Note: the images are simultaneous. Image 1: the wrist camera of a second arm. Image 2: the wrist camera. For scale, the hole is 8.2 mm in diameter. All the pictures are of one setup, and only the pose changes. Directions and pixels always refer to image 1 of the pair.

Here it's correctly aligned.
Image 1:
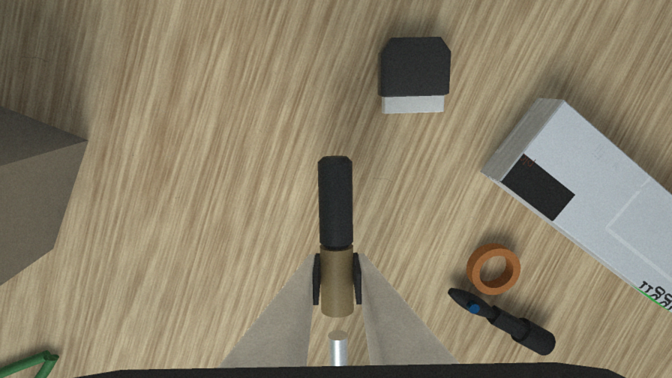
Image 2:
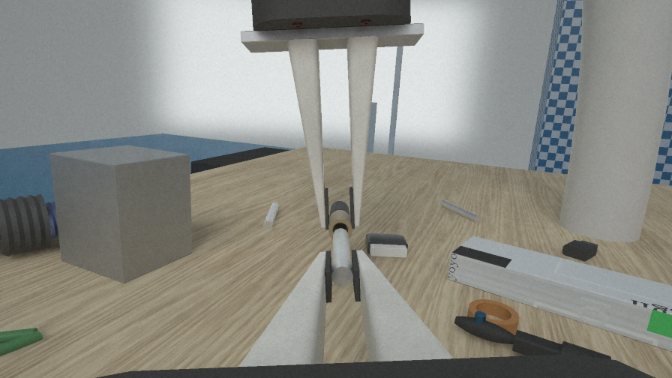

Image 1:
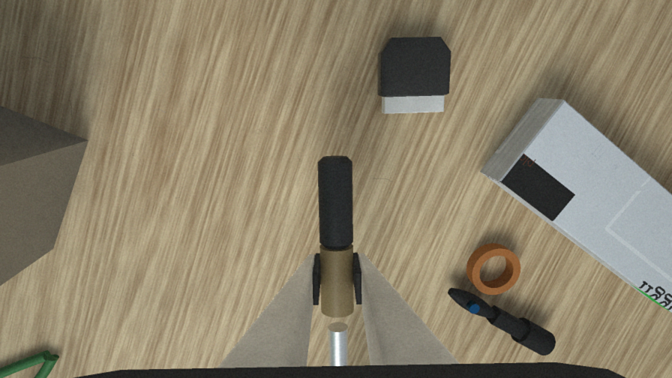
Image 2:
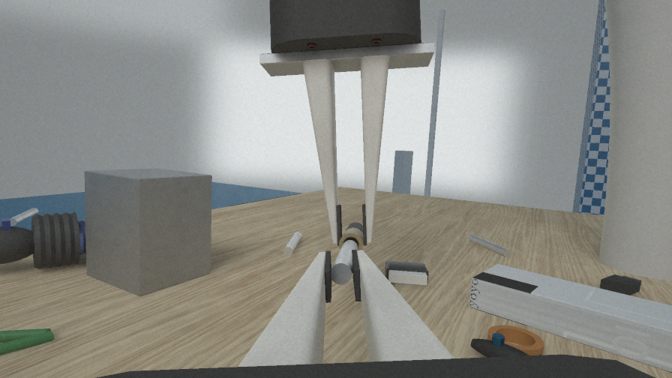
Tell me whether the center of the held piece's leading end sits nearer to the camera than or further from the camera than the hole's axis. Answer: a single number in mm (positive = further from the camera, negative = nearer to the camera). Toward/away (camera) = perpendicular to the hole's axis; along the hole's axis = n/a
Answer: 0.2
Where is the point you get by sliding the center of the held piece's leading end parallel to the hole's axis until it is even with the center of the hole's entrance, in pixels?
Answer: (337, 309)
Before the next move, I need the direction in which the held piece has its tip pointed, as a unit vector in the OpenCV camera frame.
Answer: [-0.02, -0.99, -0.17]

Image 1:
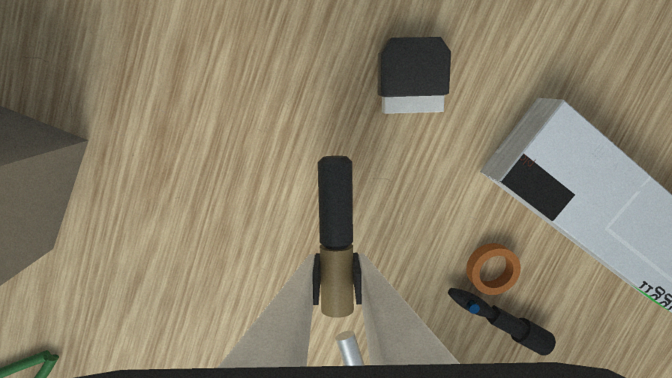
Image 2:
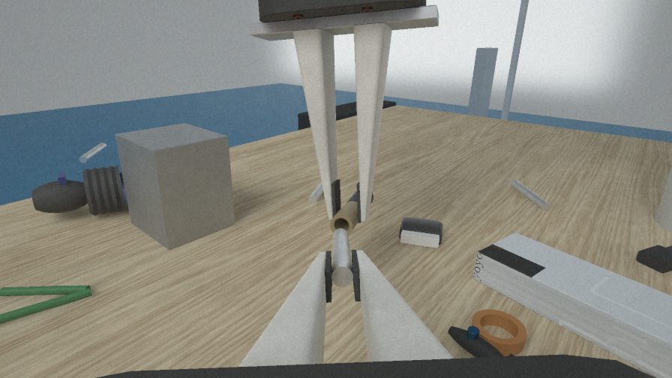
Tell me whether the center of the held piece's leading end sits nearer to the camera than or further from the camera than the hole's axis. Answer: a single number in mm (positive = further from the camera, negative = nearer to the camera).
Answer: 1.1
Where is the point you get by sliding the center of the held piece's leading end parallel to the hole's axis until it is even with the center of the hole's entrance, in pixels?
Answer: (344, 308)
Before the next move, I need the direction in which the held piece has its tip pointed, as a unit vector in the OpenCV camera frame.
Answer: [-0.30, -0.95, -0.05]
